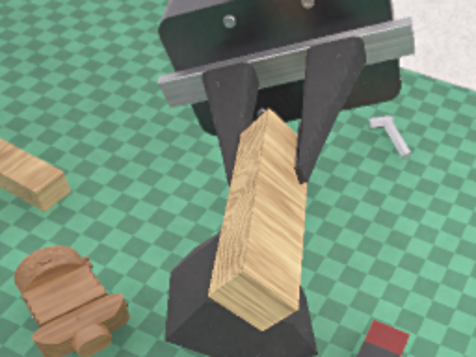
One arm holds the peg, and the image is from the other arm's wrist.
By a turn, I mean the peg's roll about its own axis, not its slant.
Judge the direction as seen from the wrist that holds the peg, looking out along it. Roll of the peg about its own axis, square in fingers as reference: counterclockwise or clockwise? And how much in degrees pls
29° clockwise

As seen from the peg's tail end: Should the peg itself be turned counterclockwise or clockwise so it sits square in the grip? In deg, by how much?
29° counterclockwise

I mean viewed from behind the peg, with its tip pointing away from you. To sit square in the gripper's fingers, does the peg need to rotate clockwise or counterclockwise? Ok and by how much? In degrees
29° counterclockwise
